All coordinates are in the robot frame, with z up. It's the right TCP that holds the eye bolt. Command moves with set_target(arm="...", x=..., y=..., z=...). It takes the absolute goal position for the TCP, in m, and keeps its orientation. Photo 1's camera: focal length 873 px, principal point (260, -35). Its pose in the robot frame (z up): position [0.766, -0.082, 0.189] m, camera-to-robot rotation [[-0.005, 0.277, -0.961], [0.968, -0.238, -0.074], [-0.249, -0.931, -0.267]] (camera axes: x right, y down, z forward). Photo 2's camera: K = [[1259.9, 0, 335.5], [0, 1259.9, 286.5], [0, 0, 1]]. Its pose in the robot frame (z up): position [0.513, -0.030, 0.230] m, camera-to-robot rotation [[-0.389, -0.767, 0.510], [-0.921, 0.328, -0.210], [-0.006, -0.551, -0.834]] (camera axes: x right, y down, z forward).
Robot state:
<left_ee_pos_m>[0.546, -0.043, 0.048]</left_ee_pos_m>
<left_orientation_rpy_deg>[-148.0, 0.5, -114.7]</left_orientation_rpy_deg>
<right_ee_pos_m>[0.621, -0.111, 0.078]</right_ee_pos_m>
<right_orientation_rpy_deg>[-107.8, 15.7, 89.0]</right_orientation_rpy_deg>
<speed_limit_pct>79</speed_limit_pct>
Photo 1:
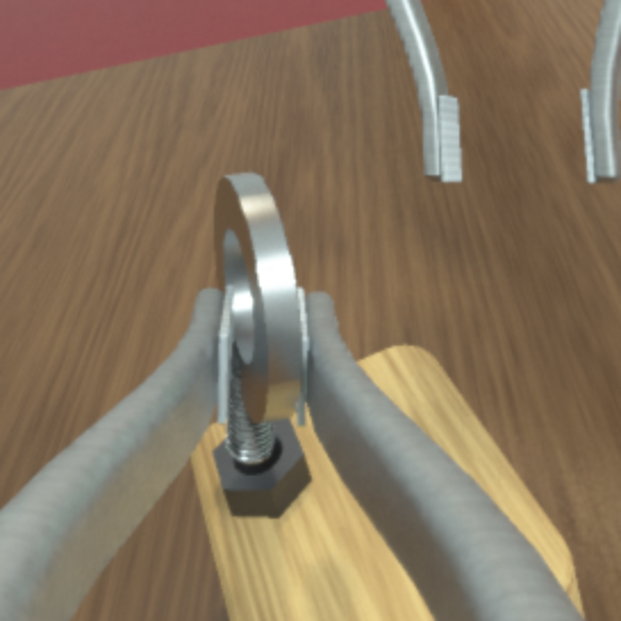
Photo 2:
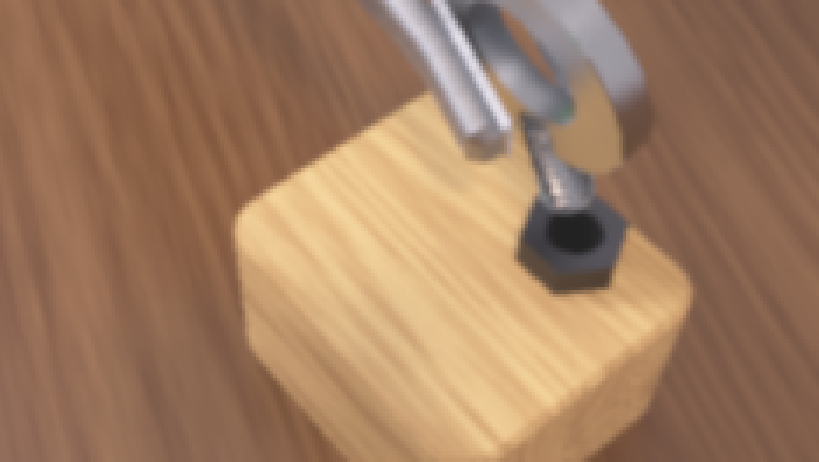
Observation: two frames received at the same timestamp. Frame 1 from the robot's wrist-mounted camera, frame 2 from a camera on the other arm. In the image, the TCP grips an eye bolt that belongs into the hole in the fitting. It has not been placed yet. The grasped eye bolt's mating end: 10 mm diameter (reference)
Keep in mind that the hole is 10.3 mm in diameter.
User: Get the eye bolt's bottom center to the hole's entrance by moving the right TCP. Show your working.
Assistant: Now at [0.621, -0.111, 0.078]
Move by [-0.004, 0.000, -0.007]
x: 0.621 - 0.004 = 0.617
y: -0.111 + 0.000 = -0.111
z: 0.078 - 0.007 = 0.071
=> set_target(arm="right", x=0.617, y=-0.111, z=0.071)
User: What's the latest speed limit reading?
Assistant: 79%
